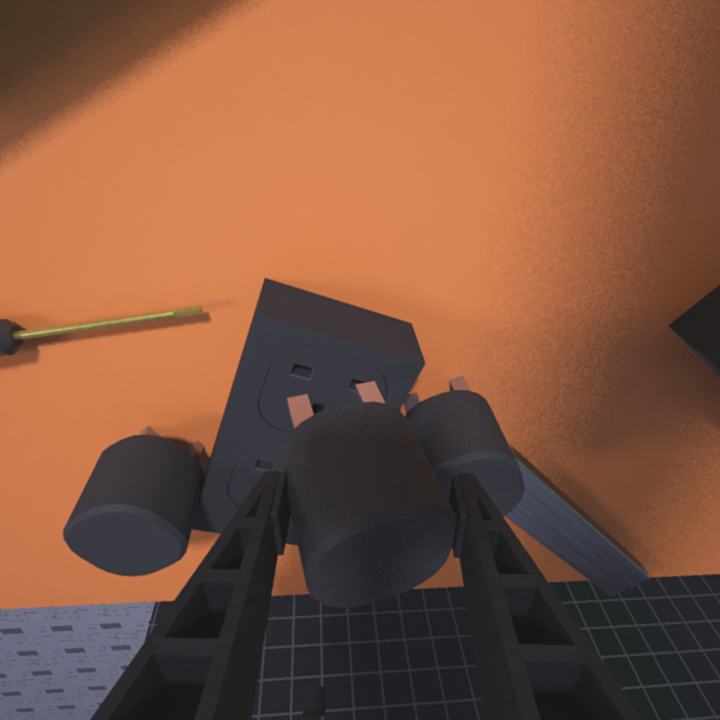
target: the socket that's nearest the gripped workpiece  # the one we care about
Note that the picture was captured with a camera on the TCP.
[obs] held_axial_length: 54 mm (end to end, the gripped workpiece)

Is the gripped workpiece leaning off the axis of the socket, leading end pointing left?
Yes

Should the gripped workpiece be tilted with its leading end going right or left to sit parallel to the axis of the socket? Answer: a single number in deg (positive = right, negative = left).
11.9

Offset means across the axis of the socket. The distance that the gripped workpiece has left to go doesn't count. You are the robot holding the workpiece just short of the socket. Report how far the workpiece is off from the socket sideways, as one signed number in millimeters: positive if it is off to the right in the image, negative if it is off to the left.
+3.1 mm

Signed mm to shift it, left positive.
3.1 mm

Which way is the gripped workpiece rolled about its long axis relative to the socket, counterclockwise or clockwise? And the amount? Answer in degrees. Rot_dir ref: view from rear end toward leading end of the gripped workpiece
21.9° counterclockwise

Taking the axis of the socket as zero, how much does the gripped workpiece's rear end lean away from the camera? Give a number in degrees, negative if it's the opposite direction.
4.4

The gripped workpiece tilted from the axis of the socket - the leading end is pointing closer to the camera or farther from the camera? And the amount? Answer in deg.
4.4° closer

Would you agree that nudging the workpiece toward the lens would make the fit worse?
Yes

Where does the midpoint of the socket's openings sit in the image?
[322, 399]

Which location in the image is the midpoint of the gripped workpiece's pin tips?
[332, 413]

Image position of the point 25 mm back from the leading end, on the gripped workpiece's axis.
[353, 473]

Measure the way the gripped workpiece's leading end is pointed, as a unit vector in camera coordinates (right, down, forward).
[-0.29, -0.61, 0.74]

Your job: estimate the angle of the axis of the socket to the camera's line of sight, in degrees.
39.5

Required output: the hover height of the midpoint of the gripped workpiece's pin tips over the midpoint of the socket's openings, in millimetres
17.4

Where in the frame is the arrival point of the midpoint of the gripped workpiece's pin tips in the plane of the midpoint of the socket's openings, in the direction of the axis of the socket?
[330, 381]
